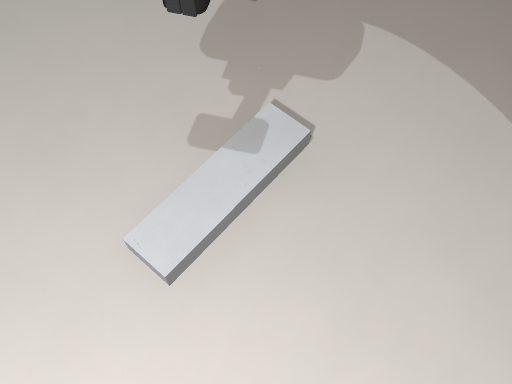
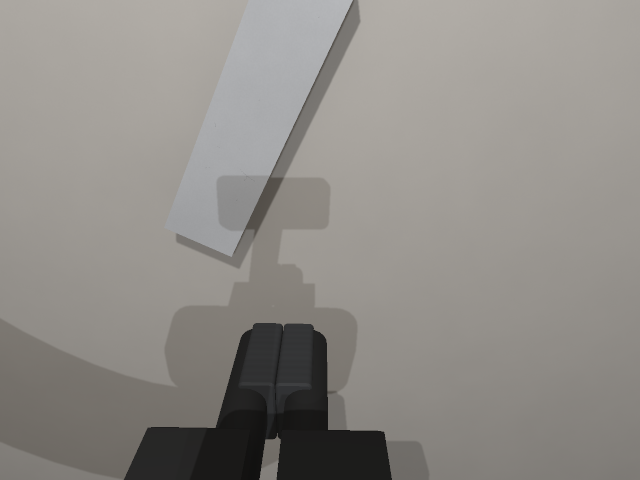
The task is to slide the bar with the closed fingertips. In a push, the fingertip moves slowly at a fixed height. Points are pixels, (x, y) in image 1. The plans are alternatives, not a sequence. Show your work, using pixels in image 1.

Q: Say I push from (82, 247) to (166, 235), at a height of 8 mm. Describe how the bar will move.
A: Center of mass: (223, 187)
Looking along the push, its line passes 31 mm right of the center of mass.
Pushing on the right turns it counterclockwise.
Answer: It slides, and turns counterclockwise by about 15° (seen from above).

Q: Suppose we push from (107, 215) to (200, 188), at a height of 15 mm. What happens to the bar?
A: Center of mass: (223, 187)
Looking along the push, its line passes 2 mm left of the center of mass.
The fingertip meets that side 59° from head-on, so it slides along it, and the force ends up right of the center of mass.
That turns it counterclockwise.
Answer: It slides, and turns counterclockwise by about 15° (seen from above).
